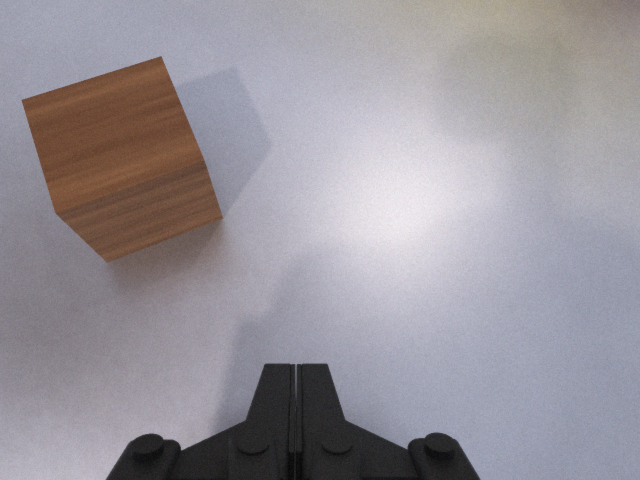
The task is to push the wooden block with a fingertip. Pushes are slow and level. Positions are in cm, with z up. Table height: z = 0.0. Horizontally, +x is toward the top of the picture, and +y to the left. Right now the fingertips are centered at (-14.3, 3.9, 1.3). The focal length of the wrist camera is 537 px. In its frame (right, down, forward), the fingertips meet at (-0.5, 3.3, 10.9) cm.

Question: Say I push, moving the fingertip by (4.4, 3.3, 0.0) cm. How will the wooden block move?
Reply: It slides along with almost no turn.

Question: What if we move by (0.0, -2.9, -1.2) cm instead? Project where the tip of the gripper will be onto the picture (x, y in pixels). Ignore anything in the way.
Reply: (425, 406)
